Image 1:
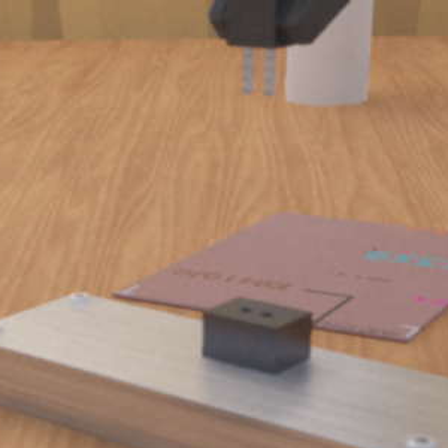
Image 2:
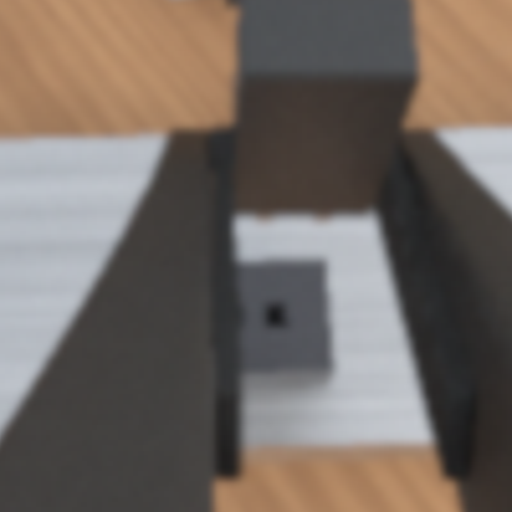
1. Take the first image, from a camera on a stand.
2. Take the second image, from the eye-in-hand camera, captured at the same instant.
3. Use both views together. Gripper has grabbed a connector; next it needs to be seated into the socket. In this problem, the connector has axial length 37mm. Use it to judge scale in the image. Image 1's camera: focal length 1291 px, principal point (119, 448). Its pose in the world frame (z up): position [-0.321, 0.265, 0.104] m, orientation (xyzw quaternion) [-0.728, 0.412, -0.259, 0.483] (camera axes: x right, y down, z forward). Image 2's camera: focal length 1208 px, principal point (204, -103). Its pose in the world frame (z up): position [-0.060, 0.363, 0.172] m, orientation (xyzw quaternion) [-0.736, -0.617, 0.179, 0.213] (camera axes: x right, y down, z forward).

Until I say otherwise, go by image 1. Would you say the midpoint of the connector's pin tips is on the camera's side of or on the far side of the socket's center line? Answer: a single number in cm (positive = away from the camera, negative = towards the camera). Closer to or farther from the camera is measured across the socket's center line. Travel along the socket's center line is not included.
0.22

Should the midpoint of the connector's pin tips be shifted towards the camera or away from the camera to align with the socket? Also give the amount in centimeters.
0.22 cm towards

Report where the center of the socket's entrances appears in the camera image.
(257, 311)

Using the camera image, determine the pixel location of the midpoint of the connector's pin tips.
(258, 94)

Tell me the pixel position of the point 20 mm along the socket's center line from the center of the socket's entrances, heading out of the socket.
(259, 214)

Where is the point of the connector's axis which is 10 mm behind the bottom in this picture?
(259, 40)

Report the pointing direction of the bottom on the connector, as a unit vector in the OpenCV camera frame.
[0.02, 0.92, 0.40]

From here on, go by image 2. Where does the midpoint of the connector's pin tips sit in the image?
(292, 215)

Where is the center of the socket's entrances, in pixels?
(254, 315)

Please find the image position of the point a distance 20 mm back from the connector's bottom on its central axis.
(308, 131)

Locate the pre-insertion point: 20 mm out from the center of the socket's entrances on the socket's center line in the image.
(261, 268)

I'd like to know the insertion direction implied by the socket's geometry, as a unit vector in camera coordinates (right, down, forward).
[0.00, 0.53, 0.85]

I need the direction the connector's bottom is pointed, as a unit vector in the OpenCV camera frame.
[0.00, 0.53, 0.85]

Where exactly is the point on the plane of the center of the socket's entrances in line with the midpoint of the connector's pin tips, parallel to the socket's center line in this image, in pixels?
(270, 327)

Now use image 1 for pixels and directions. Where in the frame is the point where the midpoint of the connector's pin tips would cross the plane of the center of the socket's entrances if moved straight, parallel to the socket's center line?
(254, 308)

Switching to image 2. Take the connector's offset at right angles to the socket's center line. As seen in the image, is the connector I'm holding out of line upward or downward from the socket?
downward

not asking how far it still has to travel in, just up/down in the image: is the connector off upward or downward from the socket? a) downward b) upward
a
